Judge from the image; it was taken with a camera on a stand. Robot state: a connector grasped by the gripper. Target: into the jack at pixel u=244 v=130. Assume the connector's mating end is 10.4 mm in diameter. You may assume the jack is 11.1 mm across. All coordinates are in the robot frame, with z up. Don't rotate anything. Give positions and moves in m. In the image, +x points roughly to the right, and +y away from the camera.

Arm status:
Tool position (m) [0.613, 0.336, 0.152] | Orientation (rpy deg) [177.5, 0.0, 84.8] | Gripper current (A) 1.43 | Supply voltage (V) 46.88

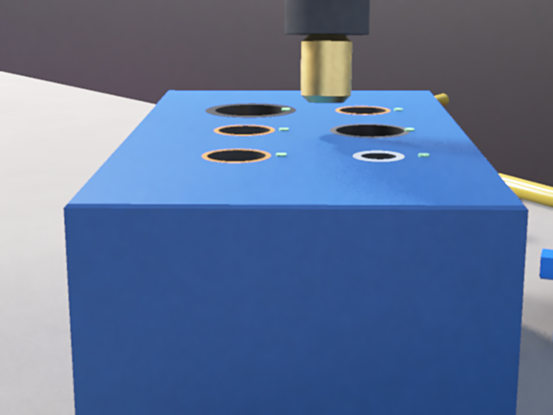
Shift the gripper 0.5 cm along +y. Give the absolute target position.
[0.613, 0.341, 0.152]

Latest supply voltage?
46.88 V
